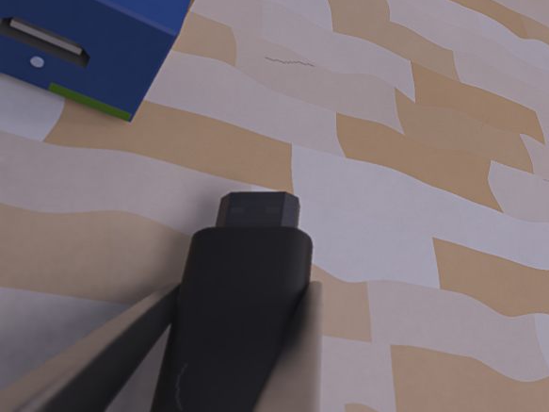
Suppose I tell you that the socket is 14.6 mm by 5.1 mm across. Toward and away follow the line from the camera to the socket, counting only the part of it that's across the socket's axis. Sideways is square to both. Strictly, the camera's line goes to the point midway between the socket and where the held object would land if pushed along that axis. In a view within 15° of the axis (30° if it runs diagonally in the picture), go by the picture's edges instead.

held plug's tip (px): (260,198)
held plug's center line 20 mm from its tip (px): (243,299)
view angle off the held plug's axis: 54 degrees
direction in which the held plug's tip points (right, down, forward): [0.01, -0.73, 0.68]
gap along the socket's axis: 13.8 mm
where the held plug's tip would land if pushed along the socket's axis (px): (269,141)
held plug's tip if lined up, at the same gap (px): (11,98)
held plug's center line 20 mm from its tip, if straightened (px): (243,299)

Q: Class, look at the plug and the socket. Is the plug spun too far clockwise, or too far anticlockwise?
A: anticlockwise

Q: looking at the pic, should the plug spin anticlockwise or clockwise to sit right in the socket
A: clockwise

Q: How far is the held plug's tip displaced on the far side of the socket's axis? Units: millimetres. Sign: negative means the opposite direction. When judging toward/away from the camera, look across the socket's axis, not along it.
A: +7.3

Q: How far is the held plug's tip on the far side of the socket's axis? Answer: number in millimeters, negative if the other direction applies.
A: +7.3

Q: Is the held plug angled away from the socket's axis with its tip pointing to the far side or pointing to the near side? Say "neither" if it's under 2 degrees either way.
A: neither
